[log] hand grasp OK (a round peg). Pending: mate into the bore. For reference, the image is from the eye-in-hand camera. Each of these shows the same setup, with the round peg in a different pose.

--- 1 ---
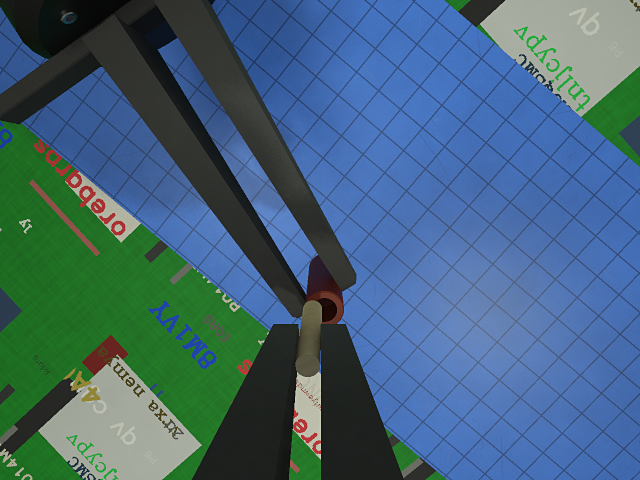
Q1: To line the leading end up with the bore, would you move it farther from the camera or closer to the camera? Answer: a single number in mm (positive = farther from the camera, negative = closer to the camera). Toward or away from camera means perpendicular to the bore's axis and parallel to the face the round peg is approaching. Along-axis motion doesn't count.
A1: +1.1
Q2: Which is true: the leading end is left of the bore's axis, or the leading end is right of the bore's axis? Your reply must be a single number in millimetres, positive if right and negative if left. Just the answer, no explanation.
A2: -3.6
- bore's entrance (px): [324, 310]
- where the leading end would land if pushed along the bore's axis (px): [312, 306]
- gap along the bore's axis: 2.6 mm

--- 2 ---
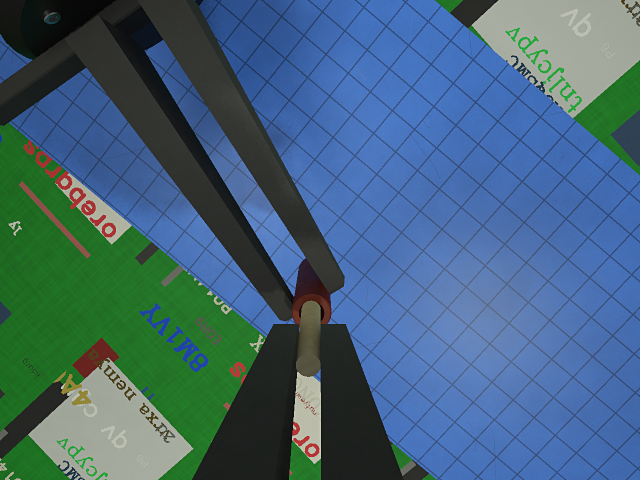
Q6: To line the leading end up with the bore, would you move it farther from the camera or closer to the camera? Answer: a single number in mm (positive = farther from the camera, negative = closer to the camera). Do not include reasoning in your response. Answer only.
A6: +1.5
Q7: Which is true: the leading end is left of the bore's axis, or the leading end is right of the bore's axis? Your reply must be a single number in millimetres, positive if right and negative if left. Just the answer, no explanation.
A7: -0.2
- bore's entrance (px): [311, 313]
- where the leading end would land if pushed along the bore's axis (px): [311, 308]
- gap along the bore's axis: 1.0 mm
